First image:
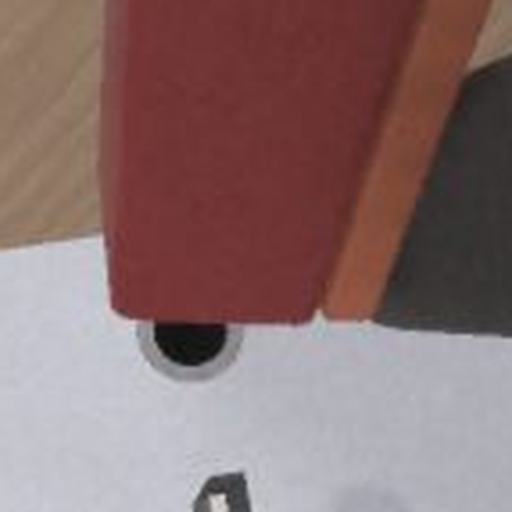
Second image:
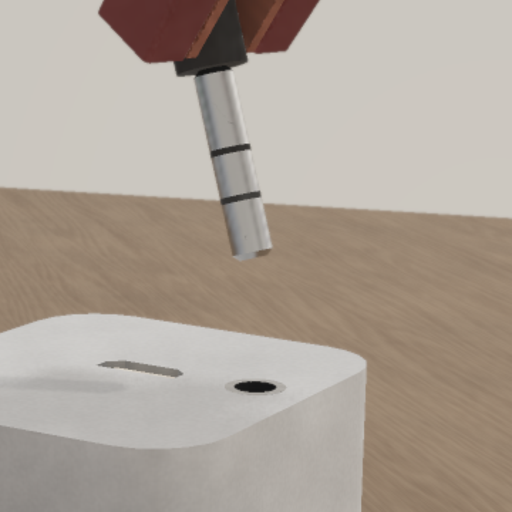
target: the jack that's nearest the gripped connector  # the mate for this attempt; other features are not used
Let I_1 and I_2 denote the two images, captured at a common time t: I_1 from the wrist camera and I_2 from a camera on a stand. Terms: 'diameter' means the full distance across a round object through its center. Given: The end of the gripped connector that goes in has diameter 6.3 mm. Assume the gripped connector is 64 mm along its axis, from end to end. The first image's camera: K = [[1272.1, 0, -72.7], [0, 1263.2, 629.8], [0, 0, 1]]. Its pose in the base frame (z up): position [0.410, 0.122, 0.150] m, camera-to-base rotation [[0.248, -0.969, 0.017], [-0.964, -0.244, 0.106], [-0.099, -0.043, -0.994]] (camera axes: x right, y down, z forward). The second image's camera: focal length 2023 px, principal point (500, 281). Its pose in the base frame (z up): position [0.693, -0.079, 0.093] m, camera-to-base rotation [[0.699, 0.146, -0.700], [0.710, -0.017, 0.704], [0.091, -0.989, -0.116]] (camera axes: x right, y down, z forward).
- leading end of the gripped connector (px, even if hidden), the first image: (272, 242)
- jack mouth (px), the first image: (190, 329)
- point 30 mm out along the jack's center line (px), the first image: (286, 195)
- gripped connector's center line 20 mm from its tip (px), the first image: (359, 227)
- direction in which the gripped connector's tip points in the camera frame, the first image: [0.01, -0.25, 0.97]
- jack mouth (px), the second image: (255, 387)
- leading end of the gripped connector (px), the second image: (253, 258)
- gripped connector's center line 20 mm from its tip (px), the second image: (226, 131)
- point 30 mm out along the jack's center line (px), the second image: (260, 200)
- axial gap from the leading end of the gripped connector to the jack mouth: 21.1 mm
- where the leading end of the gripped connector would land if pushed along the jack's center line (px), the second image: (250, 389)
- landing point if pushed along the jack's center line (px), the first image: (206, 327)

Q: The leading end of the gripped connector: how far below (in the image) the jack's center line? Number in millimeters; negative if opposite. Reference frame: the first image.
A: -0.2

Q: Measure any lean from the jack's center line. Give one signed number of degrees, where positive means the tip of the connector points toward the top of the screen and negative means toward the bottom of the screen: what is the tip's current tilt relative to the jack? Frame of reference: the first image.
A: 18.1

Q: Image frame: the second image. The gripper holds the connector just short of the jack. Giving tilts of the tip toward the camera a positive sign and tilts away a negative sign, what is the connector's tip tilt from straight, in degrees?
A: +12.0°

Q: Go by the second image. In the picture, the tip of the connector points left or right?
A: right

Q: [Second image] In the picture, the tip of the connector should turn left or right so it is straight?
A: left
